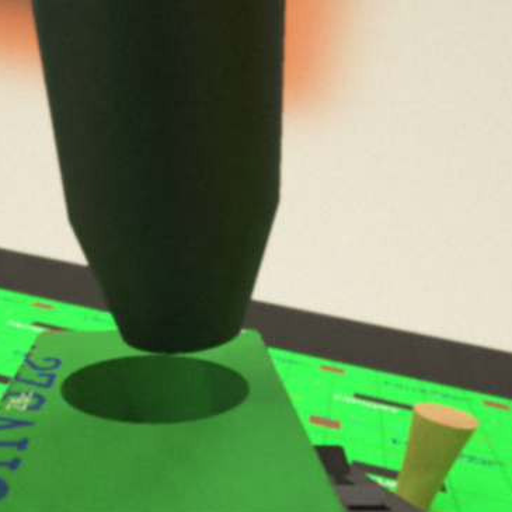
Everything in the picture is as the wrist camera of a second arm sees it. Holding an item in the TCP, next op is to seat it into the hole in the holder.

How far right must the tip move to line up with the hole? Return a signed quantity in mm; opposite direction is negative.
-3.2

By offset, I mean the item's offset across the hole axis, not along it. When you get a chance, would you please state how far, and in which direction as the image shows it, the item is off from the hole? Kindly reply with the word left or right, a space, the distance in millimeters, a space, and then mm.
right 3.2 mm

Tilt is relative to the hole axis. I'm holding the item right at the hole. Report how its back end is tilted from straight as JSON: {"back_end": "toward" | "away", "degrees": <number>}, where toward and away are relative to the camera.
{"back_end": "toward", "degrees": 6}

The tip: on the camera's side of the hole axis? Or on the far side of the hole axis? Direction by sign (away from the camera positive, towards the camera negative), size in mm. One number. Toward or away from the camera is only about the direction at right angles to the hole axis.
-1.8

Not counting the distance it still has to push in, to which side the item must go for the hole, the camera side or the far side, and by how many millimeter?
To the far side, 1.8 mm.

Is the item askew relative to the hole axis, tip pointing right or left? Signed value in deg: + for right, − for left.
5

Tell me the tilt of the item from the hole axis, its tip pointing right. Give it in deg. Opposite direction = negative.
5

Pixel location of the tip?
(181, 328)

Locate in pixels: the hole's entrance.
(154, 384)

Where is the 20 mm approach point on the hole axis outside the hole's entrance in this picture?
(153, 207)

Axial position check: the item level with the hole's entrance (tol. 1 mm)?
No

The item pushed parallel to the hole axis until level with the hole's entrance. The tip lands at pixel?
(180, 390)
